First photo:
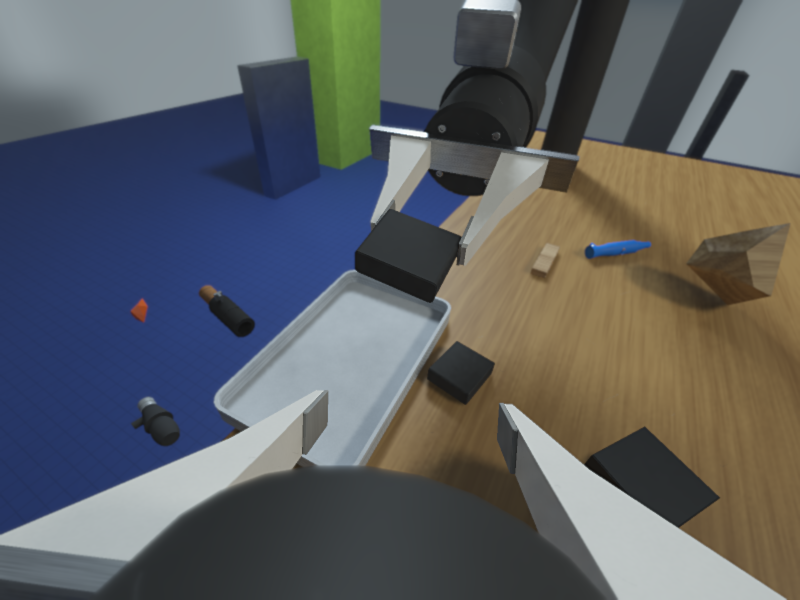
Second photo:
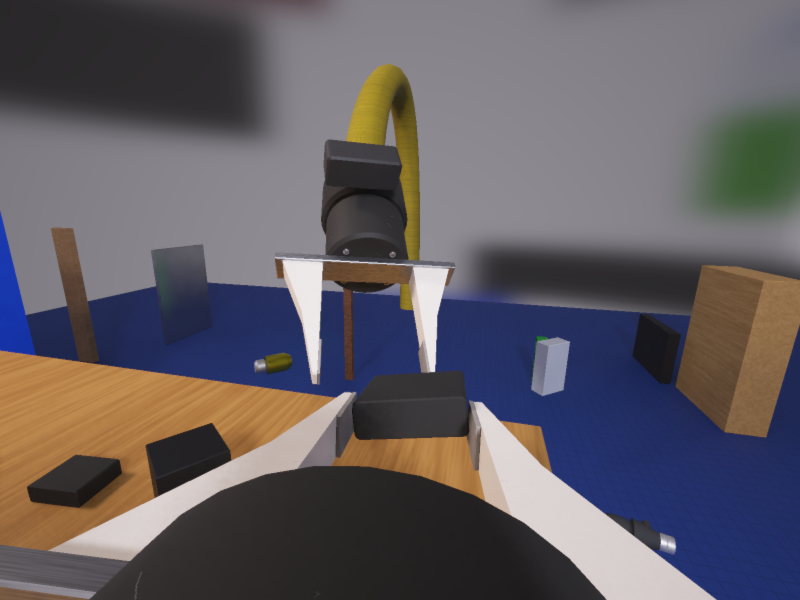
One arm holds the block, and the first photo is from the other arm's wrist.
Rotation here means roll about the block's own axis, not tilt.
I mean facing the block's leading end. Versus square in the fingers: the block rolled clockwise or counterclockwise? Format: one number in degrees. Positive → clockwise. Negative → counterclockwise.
+8

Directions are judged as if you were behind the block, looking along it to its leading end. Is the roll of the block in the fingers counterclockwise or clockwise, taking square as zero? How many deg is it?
8 degrees counterclockwise

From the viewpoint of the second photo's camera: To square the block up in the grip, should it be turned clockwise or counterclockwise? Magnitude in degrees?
8 degrees clockwise
